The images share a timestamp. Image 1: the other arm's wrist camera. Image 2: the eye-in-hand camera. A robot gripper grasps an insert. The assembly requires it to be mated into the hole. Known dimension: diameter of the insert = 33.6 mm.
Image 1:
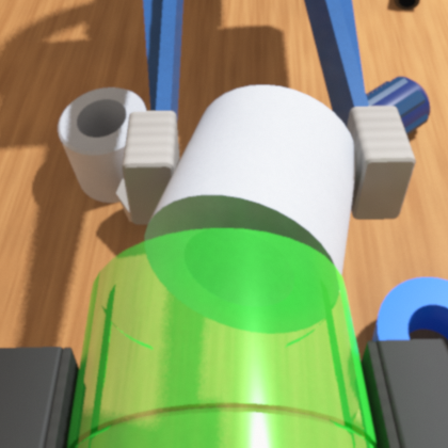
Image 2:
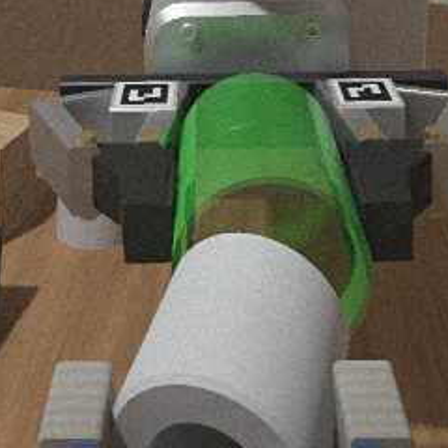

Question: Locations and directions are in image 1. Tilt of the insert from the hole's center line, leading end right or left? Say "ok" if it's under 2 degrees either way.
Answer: Left

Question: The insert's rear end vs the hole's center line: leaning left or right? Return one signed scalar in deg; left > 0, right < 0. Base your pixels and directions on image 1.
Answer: -17

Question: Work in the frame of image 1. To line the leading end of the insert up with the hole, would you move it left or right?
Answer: Left

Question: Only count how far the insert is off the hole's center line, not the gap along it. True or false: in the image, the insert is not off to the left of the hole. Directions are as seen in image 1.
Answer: True

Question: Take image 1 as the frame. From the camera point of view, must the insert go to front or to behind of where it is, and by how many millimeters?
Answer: To front, 3.0 mm

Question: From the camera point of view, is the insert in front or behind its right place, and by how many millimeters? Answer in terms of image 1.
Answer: Behind, 3.0 mm

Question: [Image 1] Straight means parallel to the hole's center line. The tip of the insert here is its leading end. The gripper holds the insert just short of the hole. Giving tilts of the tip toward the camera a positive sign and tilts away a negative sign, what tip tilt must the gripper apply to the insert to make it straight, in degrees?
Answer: -7°
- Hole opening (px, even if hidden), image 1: (218,302)
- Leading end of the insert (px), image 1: (237,269)
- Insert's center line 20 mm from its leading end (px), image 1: (263,186)
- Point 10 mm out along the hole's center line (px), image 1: (217,246)
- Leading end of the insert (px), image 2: (257,316)
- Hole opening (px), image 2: (271,274)
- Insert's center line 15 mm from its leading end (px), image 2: (235,385)
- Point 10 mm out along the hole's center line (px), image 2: (276,310)
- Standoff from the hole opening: 7.4 mm
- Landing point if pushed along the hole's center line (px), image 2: (254,289)
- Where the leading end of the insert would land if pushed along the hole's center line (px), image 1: (240,311)
